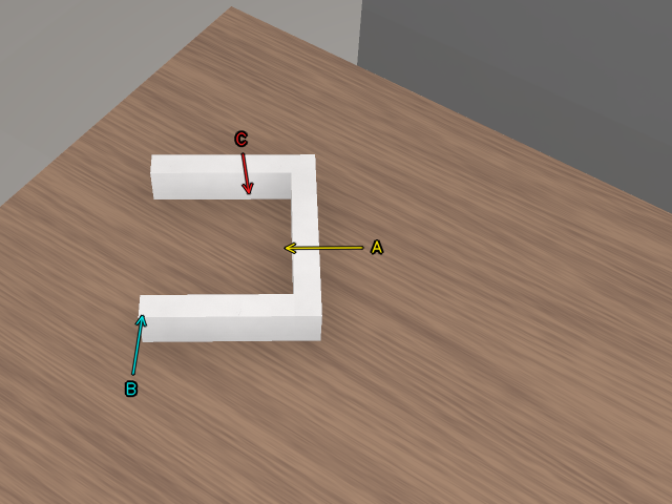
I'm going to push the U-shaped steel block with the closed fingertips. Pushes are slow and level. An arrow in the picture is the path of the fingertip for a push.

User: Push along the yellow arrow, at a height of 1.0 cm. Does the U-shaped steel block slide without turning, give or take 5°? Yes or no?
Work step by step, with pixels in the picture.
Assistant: The push goes from (362, 247) to (286, 248).
In the picture, it goes mostly left.
The center of mass is at (255, 243). Projected to the push's height, it's at (255, 248).
The push's line passes through the center of mass.
Pushing left, through the center of mass, slides it with almost no turn.
Answer: Yes
